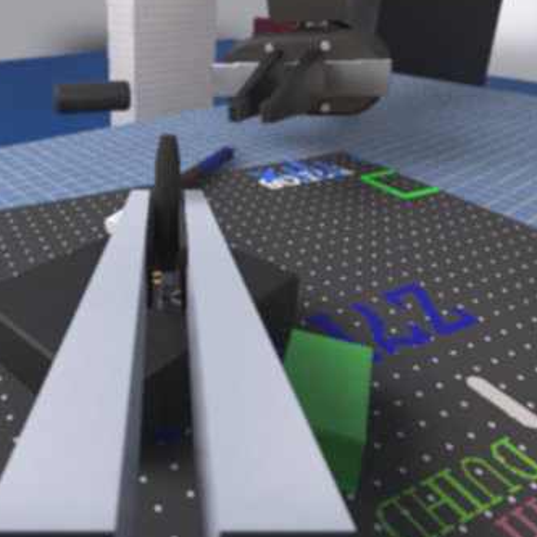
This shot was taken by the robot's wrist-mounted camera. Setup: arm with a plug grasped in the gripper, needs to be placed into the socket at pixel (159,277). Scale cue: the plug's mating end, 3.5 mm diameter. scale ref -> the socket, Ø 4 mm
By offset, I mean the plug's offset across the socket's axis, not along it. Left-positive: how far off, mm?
-1.8 mm

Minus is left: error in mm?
1.8 mm

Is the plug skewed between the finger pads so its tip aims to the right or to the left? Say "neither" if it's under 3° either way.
neither

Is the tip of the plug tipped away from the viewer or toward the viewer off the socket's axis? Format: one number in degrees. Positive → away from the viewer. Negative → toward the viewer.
0

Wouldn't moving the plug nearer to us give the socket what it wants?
No

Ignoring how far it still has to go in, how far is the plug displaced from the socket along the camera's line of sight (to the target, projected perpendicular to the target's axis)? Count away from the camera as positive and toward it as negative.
-19.8 mm
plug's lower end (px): (165, 308)
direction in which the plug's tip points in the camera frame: [-0.02, 0.93, 0.37]
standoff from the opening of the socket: 1.5 mm
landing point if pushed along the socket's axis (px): (164, 313)
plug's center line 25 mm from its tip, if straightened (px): (165, 231)
